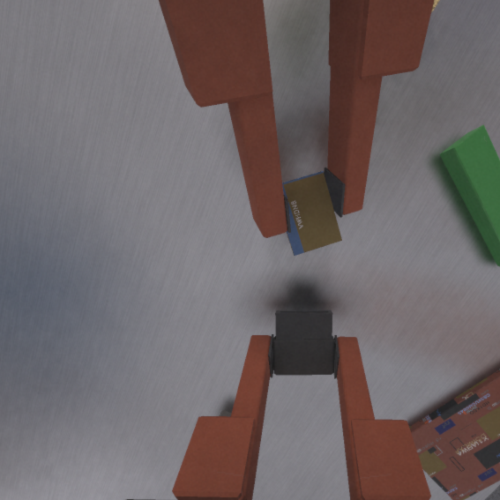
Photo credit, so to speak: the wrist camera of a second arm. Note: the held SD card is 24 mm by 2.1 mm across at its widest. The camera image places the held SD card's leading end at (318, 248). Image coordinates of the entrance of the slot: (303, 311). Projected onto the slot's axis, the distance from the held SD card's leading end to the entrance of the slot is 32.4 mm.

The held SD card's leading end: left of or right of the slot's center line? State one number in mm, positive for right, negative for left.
+6.9
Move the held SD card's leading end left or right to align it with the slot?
Left
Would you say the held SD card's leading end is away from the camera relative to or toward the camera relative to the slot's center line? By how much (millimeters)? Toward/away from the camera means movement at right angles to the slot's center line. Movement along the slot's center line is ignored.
Hard to tell from this view: somewhere between 9.0 mm toward and 1.0 mm away. I'd look again from closer, or from another side.
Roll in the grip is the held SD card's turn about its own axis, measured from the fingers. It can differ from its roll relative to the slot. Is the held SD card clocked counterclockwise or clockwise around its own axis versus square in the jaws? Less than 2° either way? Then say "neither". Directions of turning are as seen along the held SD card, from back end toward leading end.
Clockwise
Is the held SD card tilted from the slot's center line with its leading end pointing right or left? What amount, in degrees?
Right, 18°
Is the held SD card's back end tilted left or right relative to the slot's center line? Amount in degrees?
Left, 18°
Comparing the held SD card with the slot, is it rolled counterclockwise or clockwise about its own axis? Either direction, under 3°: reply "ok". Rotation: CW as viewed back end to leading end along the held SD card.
Counterclockwise
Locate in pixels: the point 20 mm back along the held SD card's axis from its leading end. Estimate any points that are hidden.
(305, 205)
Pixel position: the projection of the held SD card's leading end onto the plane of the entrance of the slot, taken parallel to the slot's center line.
(317, 314)
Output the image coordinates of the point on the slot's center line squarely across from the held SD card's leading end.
(304, 248)
